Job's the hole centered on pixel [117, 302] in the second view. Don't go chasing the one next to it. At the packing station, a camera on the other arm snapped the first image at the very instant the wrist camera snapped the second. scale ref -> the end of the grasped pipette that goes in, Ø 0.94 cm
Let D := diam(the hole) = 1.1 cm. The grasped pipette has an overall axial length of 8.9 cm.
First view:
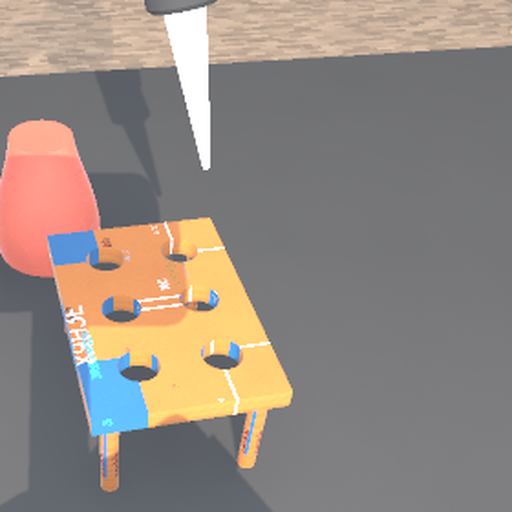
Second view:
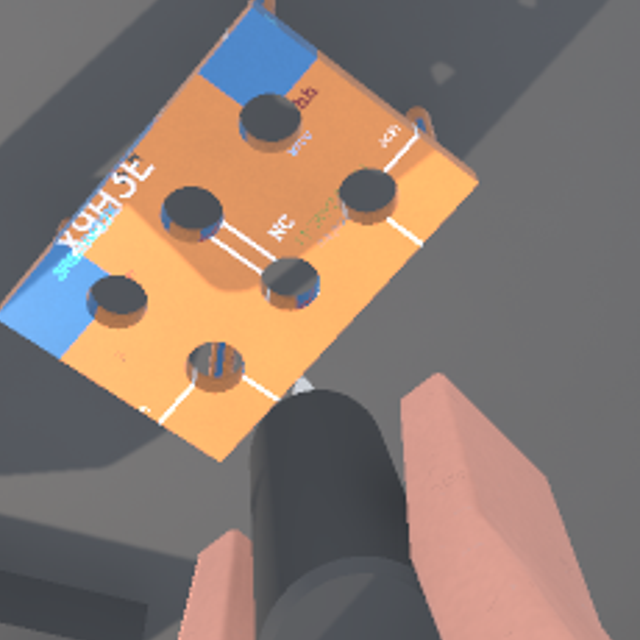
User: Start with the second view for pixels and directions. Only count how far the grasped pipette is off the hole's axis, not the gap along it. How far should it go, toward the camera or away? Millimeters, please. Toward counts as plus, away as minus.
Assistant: -11.6 mm
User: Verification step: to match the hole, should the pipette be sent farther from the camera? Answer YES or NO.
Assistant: YES
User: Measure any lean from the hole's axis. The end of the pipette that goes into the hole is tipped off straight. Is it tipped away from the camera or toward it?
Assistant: away
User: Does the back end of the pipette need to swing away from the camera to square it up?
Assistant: Yes
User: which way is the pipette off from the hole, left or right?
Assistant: right
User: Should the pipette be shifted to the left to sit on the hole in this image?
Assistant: Yes
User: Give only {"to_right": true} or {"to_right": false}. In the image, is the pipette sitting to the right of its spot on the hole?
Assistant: {"to_right": true}
